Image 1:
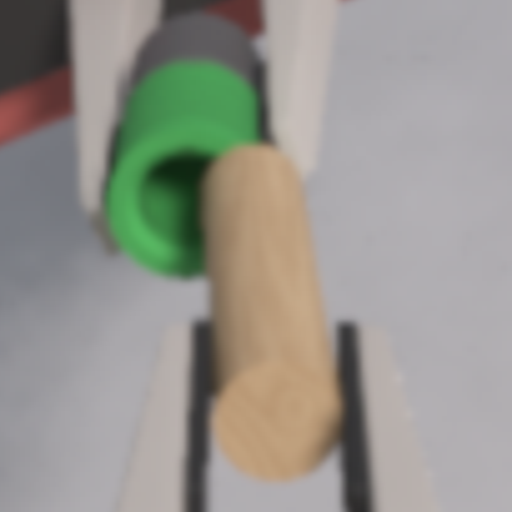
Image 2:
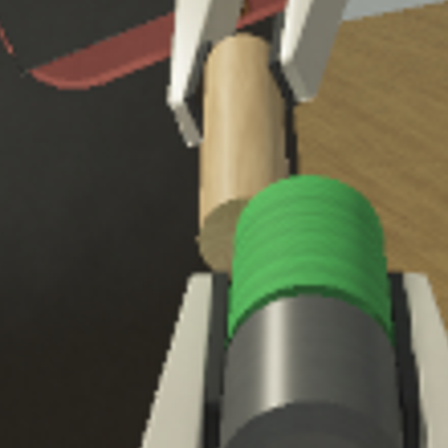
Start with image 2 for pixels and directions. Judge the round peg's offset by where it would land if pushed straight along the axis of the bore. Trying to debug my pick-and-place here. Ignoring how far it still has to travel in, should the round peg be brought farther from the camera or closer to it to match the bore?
Closer
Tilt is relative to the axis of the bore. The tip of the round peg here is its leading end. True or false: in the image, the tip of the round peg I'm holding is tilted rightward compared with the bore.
True
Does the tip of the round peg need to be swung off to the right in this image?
No.
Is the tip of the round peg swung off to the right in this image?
Yes.
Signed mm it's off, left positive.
8 mm
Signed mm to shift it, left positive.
-8 mm
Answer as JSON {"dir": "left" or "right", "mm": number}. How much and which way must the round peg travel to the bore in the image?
{"dir": "right", "mm": 8}
